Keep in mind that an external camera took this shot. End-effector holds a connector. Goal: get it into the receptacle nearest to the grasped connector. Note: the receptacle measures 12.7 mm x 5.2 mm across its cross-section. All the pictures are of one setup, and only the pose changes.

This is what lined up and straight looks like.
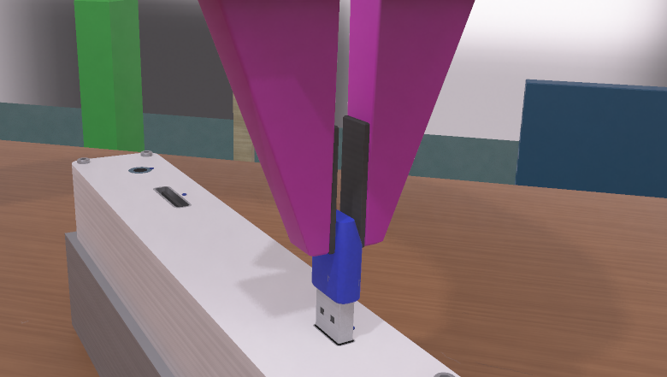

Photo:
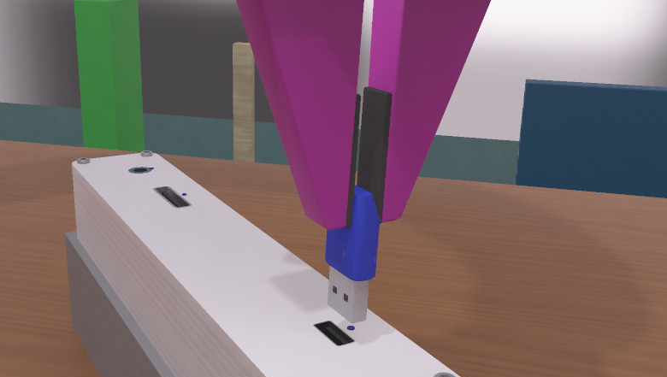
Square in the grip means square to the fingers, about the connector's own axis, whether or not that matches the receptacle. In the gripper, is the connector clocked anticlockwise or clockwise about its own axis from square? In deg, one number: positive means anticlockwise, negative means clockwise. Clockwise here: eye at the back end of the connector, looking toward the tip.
0

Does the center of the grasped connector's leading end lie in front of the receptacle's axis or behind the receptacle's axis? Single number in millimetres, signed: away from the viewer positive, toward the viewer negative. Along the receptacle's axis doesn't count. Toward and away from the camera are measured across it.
-4.2

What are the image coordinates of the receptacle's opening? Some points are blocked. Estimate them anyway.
[333, 333]

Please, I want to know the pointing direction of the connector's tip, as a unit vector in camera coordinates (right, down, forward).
[-0.05, 0.96, 0.27]

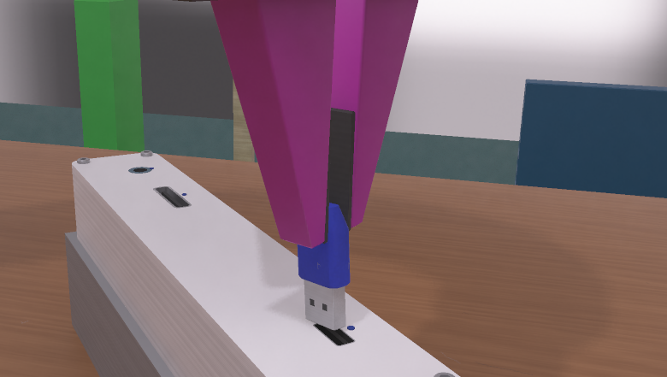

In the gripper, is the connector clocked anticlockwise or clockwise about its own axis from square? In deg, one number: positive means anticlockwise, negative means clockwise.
-15

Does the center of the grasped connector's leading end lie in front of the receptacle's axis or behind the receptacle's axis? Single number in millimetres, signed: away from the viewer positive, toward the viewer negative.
3.8

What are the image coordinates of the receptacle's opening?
[333, 333]

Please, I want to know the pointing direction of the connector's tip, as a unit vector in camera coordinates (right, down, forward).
[0.04, 0.98, 0.19]

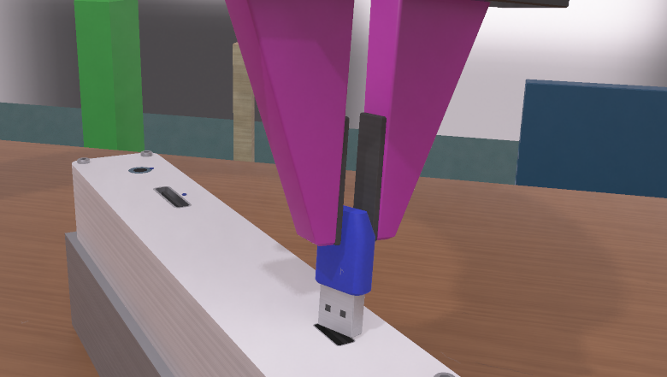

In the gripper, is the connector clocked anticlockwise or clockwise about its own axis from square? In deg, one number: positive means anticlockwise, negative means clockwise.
17

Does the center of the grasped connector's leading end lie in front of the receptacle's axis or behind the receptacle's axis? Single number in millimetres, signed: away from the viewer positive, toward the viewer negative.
1.1

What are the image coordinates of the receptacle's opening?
[333, 333]

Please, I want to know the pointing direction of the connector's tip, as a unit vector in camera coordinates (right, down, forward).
[-0.06, 0.98, 0.19]

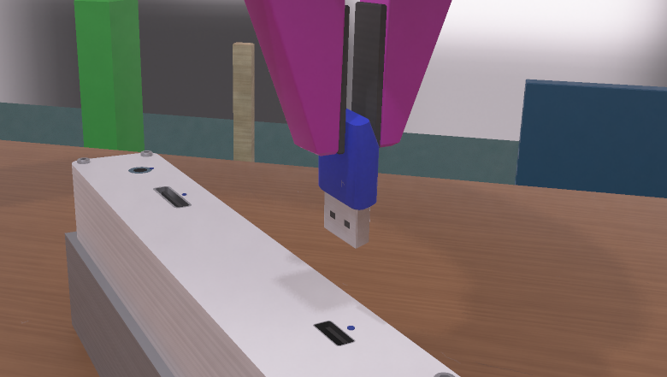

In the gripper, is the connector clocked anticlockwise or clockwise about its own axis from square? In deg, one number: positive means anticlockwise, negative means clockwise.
9

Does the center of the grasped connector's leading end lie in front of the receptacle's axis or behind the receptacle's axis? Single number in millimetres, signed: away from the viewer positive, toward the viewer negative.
-3.8

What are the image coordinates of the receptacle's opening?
[333, 333]

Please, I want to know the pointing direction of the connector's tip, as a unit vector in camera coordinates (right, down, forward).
[0.01, 0.86, 0.51]

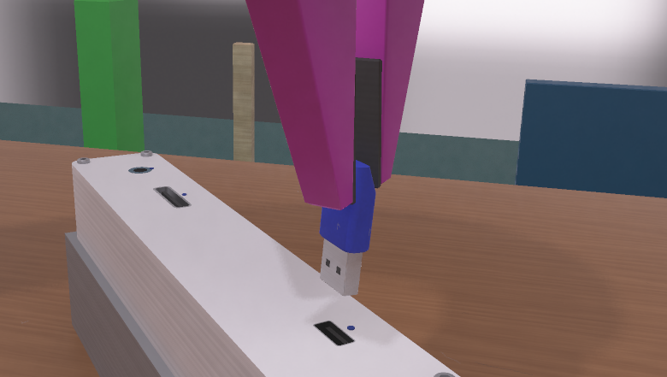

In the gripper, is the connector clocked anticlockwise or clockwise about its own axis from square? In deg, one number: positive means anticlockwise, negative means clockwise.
-30

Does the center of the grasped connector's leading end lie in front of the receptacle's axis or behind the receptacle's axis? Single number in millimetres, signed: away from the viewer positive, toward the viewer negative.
-2.5

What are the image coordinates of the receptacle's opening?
[333, 333]

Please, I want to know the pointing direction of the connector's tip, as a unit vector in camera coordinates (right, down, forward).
[-0.10, 0.96, 0.25]

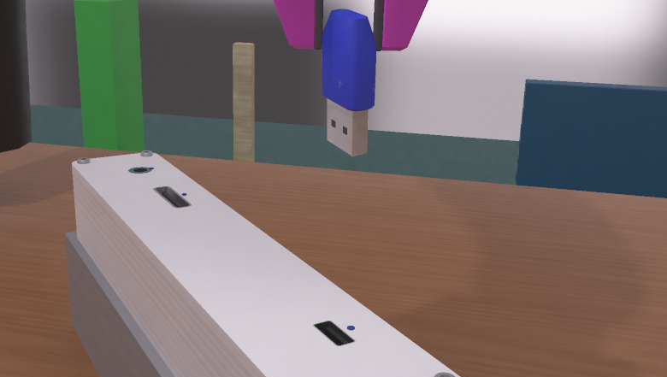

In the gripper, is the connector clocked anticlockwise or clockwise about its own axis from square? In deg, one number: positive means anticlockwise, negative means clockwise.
31

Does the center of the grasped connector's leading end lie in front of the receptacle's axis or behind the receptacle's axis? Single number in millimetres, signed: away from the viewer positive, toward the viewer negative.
1.3

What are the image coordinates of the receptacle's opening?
[333, 333]

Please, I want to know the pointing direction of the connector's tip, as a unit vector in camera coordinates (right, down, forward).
[0.01, 0.90, 0.43]
